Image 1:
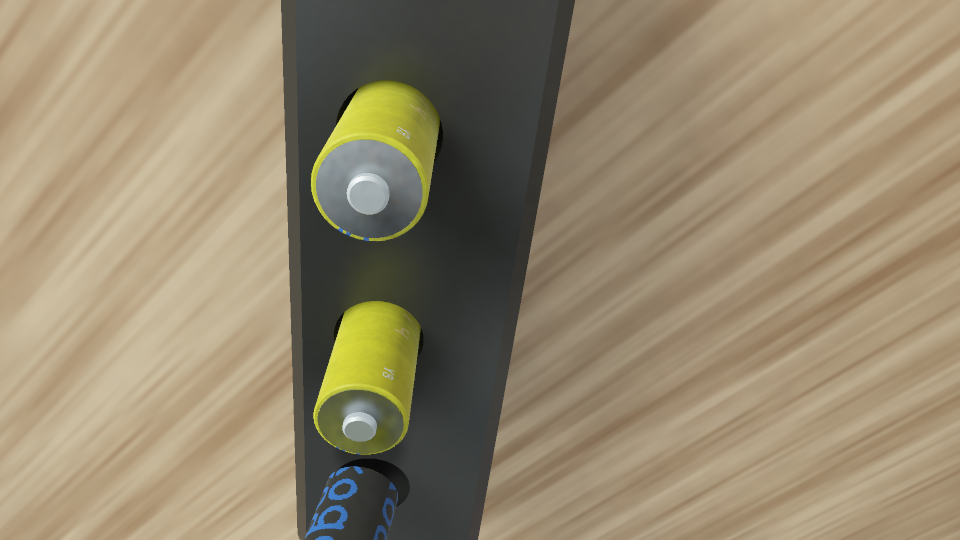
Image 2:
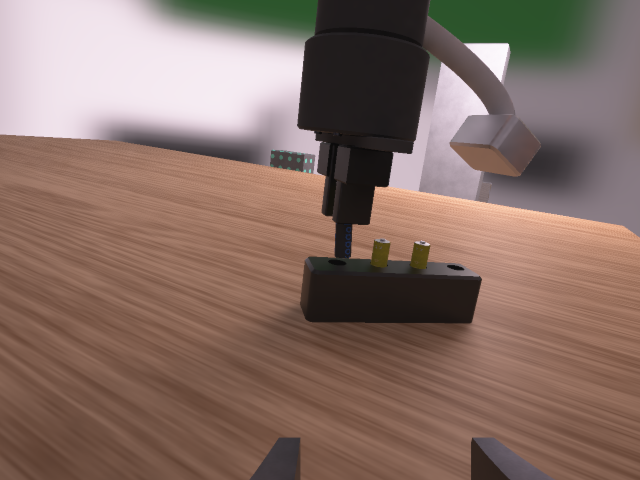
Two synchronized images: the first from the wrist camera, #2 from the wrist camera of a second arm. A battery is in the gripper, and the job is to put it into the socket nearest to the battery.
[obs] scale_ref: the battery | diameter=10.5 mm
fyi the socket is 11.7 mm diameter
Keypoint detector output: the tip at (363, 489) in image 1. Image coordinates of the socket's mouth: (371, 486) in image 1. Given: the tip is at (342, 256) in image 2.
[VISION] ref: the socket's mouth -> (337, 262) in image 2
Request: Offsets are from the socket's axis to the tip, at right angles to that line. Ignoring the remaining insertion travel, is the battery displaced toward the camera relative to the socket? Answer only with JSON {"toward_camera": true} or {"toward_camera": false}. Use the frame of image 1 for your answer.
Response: {"toward_camera": true}
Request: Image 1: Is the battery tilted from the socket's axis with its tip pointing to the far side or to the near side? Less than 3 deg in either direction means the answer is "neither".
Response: Near side
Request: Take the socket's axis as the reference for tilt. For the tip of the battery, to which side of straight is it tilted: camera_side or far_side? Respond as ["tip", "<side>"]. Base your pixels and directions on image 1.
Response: ["tip", "camera_side"]
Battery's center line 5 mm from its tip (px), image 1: (353, 518)
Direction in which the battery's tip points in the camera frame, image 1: [0.13, -0.54, 0.83]
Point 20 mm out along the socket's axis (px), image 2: (341, 231)
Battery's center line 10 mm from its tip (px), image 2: (343, 241)
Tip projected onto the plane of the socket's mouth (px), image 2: (342, 262)
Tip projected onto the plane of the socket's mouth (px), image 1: (366, 470)
